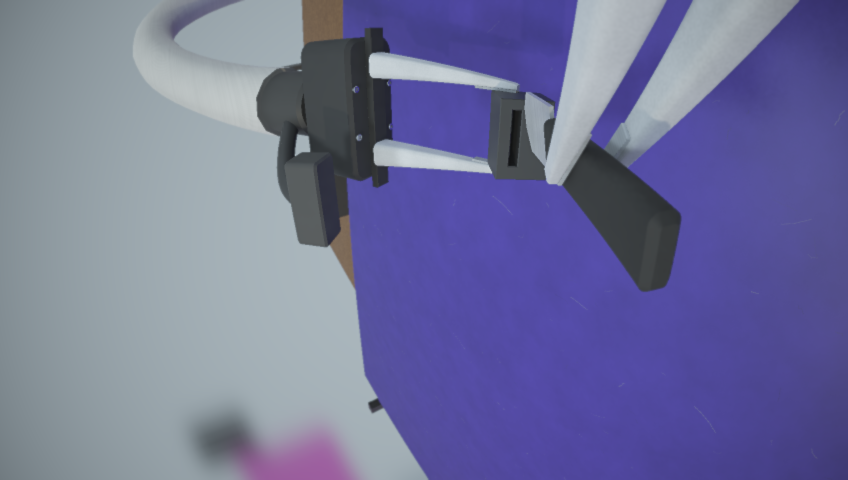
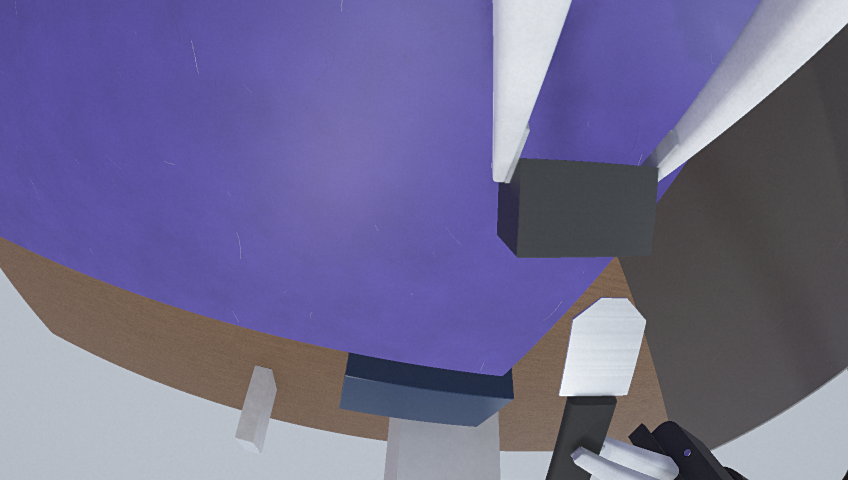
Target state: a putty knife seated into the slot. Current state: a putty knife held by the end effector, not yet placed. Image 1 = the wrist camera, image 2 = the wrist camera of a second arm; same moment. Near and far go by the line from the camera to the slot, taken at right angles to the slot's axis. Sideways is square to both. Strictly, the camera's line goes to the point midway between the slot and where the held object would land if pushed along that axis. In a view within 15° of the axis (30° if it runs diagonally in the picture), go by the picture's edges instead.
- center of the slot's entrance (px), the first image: (515, 139)
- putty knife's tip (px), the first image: (526, 117)
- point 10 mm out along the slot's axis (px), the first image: (520, 144)
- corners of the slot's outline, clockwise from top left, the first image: (513, 110), (522, 110), (517, 166), (508, 166)
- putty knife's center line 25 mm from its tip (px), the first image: (542, 132)
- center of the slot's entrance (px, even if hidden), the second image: (579, 249)
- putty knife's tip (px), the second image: (614, 297)
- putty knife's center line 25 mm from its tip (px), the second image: (601, 362)
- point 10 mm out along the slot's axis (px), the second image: (576, 280)
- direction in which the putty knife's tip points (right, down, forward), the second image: [0.00, -0.97, -0.23]
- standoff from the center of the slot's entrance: 16.7 mm
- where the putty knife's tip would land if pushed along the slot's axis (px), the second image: (621, 249)
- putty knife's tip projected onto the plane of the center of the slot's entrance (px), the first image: (517, 110)

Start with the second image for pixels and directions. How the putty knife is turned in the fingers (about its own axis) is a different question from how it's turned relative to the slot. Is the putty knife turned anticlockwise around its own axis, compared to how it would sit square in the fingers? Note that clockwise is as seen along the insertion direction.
yes

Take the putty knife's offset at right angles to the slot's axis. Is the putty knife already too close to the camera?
No

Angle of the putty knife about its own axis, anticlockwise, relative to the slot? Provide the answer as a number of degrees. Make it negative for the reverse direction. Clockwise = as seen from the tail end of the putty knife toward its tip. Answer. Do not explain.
11
